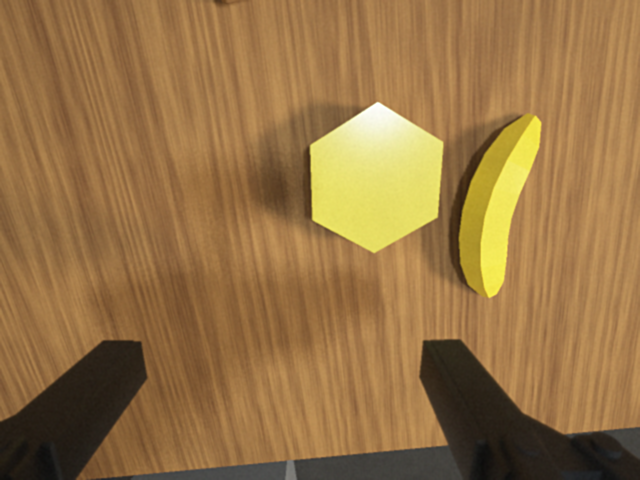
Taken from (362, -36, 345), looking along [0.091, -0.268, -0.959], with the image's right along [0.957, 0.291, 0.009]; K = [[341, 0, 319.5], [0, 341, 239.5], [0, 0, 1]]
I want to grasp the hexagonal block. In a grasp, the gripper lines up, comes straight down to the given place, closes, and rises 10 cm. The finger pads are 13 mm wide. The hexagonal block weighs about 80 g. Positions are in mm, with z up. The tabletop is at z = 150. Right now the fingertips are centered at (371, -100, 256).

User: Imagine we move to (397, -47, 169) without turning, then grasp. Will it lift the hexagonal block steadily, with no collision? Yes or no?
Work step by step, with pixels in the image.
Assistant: Open fingertips: (293, 181) and (455, 181)
Their height above the table: 19 mm
Way in: clear.
The fingers overlap it by 6 mm from their tips.
Width at the pads: 63 mm
Once gripped, the pads press on it head-on.
Weight: about 80 g
Center of mass: (371, 179), 1 mm horizontally from the middle of where it's gripped
The pads can hold that.
Answer: Yes
